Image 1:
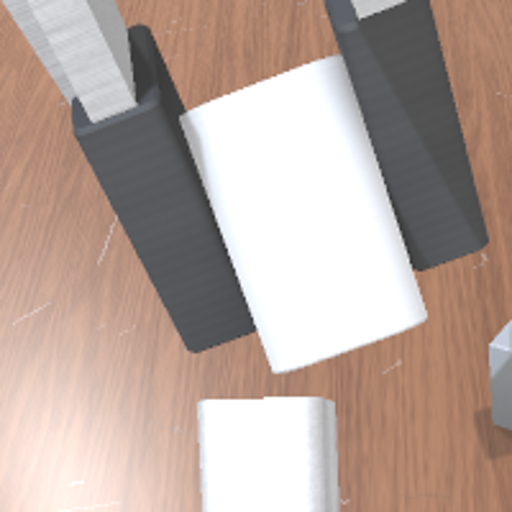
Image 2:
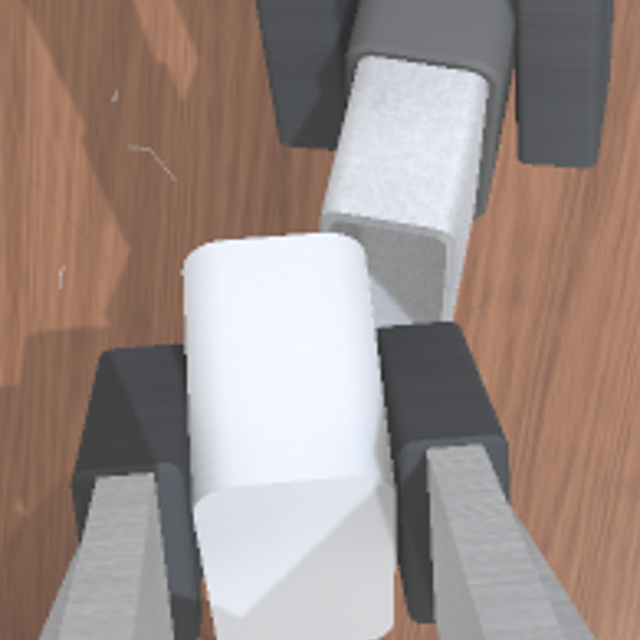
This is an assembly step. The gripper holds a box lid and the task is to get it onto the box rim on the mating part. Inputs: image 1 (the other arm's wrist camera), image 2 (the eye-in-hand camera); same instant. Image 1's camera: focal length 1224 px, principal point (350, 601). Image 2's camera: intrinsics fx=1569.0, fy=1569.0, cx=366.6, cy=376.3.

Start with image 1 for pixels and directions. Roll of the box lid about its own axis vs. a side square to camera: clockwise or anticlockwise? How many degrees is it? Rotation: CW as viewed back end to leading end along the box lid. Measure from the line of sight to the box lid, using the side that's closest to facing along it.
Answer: clockwise, 3°

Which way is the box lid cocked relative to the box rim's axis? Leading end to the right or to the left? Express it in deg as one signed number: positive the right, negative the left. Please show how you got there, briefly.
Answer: Leading end at (351, 334)
20 mm back along its center line: (296, 175)
If it were straight, that would be at (346, 169)
The difference has a component of 50.1 px to the left
At about 8.19 px/mm, that's 50.1 / 8.19 = 6.1 mm
Its back end leans asin(6.1 / 20) = 18° that way, so its leading end points to the right
Answer: 18

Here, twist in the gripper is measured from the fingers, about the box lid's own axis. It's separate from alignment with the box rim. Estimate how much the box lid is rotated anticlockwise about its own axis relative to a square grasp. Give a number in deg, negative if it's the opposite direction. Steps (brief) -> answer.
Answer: Across its leading end, its midline runs from (281, 360) to (423, 308)
Square in the fingers, that would run from (281, 360) to (423, 308)
So it's rolled about 0°
Answer: 0

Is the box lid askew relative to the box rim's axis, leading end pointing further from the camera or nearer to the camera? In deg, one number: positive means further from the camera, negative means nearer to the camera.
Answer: 9

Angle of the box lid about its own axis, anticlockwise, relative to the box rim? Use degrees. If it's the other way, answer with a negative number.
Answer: 0
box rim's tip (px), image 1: (271, 402)
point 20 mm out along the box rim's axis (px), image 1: (264, 239)
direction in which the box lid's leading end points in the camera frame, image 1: [0.33, 0.90, 0.29]
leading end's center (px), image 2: (280, 337)
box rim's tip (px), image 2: (387, 289)
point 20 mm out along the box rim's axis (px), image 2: (350, 453)
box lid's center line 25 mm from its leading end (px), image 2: (297, 535)
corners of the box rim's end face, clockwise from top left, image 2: (319, 208), (456, 232), (445, 359), (327, 338)
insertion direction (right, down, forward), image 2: [0.20, -0.89, 0.41]
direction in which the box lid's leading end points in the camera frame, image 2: [-0.10, -0.81, 0.57]
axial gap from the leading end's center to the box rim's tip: 8.0 mm
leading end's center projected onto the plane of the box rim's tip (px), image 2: (296, 275)
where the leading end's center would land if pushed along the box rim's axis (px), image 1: (353, 399)

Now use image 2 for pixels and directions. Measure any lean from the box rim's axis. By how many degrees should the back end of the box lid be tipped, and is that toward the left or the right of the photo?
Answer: 15°, toward the left.
